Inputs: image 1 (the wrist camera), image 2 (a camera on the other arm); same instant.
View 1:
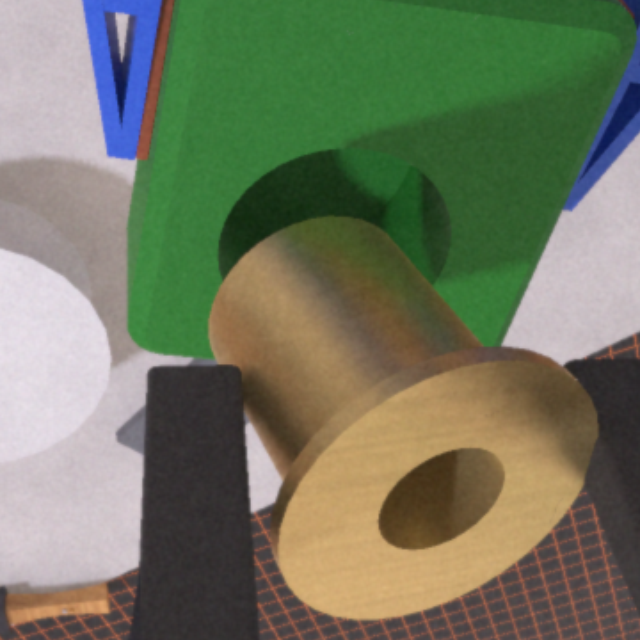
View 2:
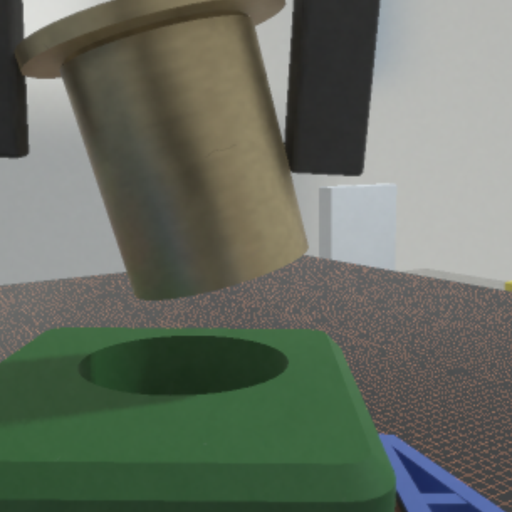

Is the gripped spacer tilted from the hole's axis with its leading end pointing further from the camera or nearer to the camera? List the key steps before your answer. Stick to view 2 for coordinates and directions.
If it were straight, the gripped spacer would be seen about 82° from end-on
It's seen about 79° from end-on
Its tail end leans 82 - 79 = 3° nearer to the camera, so its leading end points further from the camera
Answer: further
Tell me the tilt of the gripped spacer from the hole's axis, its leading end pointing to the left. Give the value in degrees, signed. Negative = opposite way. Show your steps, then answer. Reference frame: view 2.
Leading end at [221, 268]
30 mm back along its center line: [152, 29]
If it were straight, that would be at [219, 24]
The difference has a component of 67.0 px to the left
At about 8.36 px/mm, that's 67.0 / 8.36 = 8.0 mm
Its tail end leans asin(8.0 / 30) = 15° that way, so its leading end points to the right
Answer: -15
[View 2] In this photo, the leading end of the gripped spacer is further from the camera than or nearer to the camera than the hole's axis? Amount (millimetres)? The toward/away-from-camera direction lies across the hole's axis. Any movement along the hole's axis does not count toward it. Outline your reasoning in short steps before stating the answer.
View 2: leading end at [221, 268], hole at [185, 360]
View 1: leading end at [308, 307], hole at [334, 249]
Let g be the gap along the axis, d the offset away from view 2's camera, and s the offset to the right in view 2
s ≈ 5.1 mm
In view 2 it looks 12.1 mm out along the axis: 0.96 g + 0.28 d - 0.01 s = 12.1
In view 1 it looks 5.6 mm out along the axis: 0.6 g + 0.75 d - 0.27 s = 5.6
Solving: g = 13.0 mm, d = -1.1 mm
Answer: 1.1 mm nearer
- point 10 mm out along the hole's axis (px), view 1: [347, 300]
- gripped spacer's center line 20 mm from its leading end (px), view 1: [389, 424]
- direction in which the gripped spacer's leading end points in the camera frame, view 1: [-0.31, -0.58, 0.76]
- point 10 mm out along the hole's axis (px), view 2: [183, 289]
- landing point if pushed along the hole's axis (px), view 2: [222, 362]
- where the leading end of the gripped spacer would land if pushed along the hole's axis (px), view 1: [294, 240]
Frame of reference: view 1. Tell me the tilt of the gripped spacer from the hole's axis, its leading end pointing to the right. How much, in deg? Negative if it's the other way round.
-16
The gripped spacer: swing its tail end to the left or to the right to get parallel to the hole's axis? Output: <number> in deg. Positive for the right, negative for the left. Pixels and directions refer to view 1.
-16
